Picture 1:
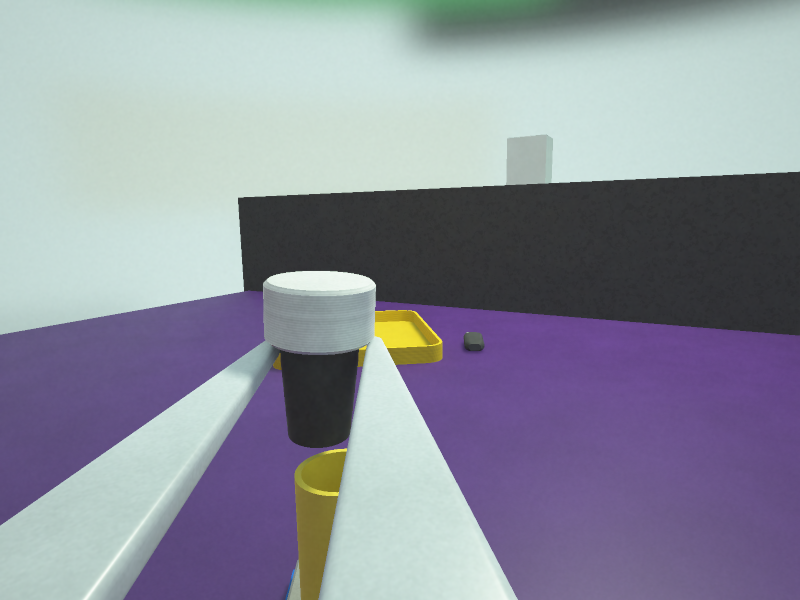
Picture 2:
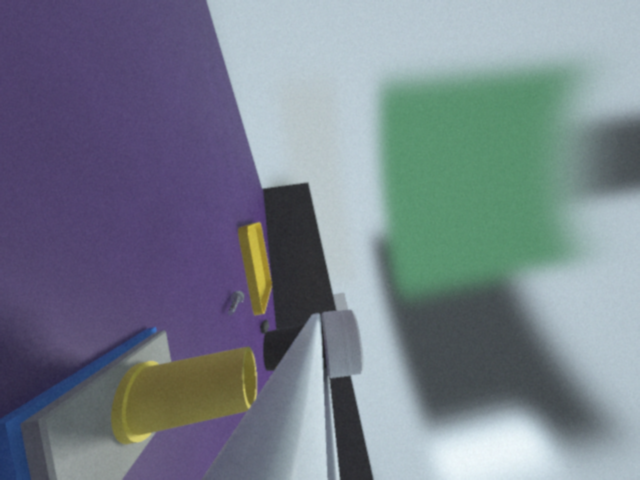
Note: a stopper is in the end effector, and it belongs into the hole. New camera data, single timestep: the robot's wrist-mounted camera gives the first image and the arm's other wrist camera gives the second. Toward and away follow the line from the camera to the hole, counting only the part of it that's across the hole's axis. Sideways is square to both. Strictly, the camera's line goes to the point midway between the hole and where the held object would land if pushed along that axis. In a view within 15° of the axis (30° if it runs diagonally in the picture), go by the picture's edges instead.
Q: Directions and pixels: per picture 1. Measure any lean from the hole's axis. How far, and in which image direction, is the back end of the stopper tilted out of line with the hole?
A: 3° to the right

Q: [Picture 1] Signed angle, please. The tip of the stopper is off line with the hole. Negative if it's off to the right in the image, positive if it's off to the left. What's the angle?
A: 3°

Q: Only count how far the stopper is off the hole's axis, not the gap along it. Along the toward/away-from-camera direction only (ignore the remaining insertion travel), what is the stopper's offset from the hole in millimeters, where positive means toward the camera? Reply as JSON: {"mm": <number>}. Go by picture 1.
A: {"mm": -8.1}

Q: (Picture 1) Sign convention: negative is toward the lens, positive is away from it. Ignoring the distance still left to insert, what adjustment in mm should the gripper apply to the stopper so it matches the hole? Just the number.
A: -8.1

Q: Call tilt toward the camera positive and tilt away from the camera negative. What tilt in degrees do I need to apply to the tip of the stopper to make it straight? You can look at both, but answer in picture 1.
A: +4°

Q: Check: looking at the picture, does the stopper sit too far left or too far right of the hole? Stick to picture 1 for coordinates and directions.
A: Too far left
